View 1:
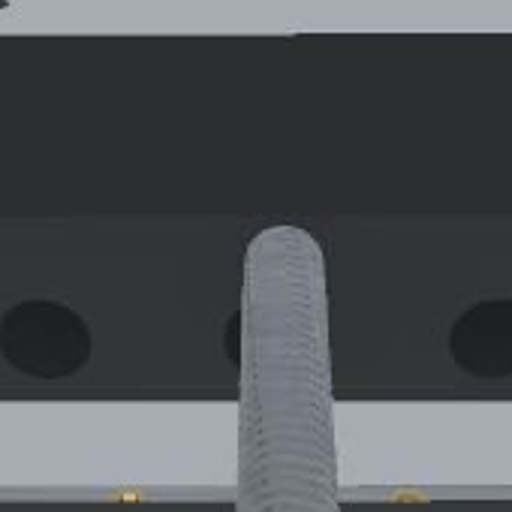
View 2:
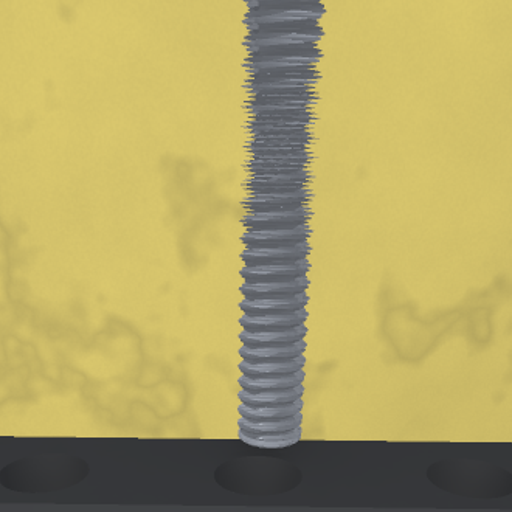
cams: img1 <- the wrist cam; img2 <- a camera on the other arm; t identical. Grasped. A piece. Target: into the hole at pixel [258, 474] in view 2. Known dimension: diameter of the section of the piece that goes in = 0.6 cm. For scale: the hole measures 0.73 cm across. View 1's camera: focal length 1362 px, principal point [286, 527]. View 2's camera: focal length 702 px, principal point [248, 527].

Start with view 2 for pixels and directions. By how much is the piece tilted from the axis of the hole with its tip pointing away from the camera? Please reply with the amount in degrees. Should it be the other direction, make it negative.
-2.2

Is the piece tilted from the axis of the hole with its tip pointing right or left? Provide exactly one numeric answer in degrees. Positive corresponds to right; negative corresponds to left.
-0.3

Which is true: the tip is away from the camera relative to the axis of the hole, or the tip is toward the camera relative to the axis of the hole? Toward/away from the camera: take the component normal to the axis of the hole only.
away

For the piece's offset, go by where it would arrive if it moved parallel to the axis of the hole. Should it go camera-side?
Yes.
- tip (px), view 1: [283, 260]
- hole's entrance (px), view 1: [270, 339]
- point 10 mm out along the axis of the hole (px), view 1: [269, 416]
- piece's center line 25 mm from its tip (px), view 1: [286, 459]
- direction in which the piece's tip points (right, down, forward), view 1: [-0.01, -0.63, 0.78]
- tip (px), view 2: [269, 437]
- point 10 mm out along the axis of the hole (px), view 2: [260, 355]
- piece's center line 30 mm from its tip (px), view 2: [283, 37]
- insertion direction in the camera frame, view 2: [-0.01, 0.86, 0.51]
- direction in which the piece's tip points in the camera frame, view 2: [-0.02, 0.88, 0.48]
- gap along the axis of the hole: 0.3 mm
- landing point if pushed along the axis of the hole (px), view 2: [269, 439]
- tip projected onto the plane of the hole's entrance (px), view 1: [283, 258]

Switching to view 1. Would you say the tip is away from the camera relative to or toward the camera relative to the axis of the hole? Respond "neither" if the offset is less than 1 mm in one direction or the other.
toward

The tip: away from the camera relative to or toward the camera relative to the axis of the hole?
toward
